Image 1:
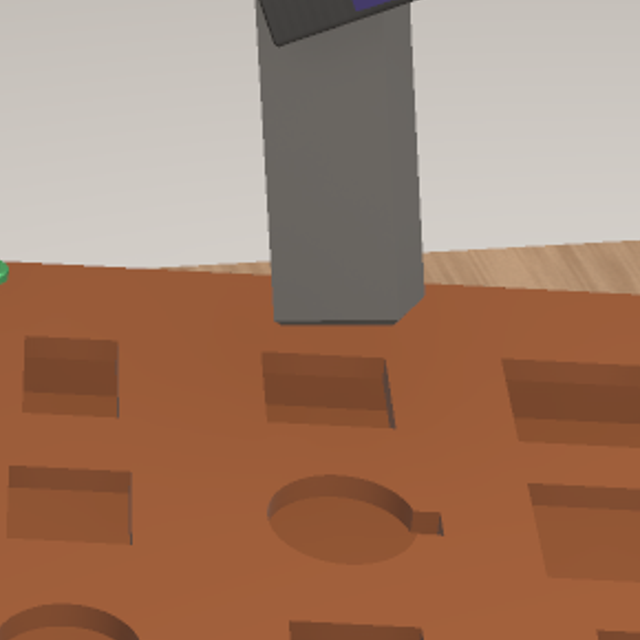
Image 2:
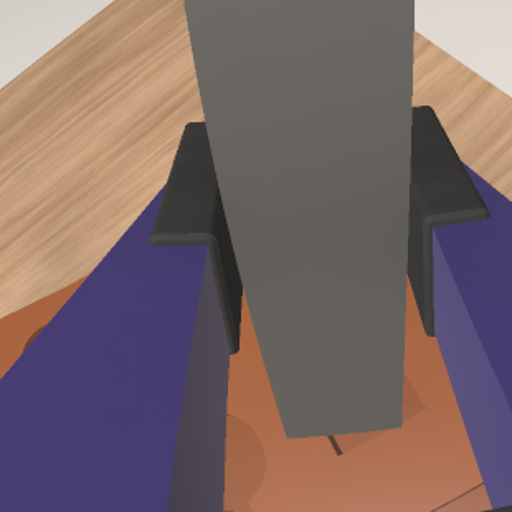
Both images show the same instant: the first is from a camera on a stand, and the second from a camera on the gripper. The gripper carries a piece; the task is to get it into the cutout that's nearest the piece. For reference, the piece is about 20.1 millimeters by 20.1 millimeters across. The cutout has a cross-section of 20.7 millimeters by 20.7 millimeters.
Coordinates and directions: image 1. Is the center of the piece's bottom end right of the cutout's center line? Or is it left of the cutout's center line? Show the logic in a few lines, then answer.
Tip at (350, 314), cutout at (327, 389)
Gap along the axis ≈ 14.7 mm
Pushed straight in, it lands at (341, 390)
Its miss has a component of 13.8 px right
Scale that way ≈ 6.17 px/mm
Offset = 13.8 / 6.17 = 2.2 mm
So: right
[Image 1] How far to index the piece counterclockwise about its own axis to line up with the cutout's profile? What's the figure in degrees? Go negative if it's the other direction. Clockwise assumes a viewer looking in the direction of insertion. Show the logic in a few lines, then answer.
Across its tip, its midline runs from (296, 314) to (405, 314)
Matched to the cutout, that would run from (294, 318) to (406, 310)
So it's rolled about 18° clockwise
So: 18
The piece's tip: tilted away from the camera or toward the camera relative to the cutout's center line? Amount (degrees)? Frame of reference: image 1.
toward, 21°
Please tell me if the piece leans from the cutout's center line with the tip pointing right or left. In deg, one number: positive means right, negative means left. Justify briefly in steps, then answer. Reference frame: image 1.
Tip at (350, 314)
30 mm back along its center line: (340, 129)
If it were straight, that would be at (371, 151)
The difference has a component of 33.6 px left
At about 6.41 px/mm, that's 33.6 / 6.41 = 5.2 mm
Its tail end leans asin(5.2 / 30) = 10° that way, so its tip points right
So: 10
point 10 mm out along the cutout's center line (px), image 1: (333, 338)
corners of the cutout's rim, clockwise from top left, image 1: (260, 351), (385, 358), (396, 428), (267, 422)
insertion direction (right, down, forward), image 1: [-0.04, 0.85, 0.53]
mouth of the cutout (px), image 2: (358, 392)
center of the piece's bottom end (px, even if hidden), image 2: (338, 390)
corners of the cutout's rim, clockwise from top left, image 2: (295, 375), (378, 330), (426, 408), (337, 456)
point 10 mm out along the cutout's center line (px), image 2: (342, 384)
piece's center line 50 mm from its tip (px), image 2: (319, 224)
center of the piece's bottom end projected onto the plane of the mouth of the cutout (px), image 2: (363, 401)
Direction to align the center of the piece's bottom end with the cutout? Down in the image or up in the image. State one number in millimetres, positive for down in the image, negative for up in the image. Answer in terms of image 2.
-2.0
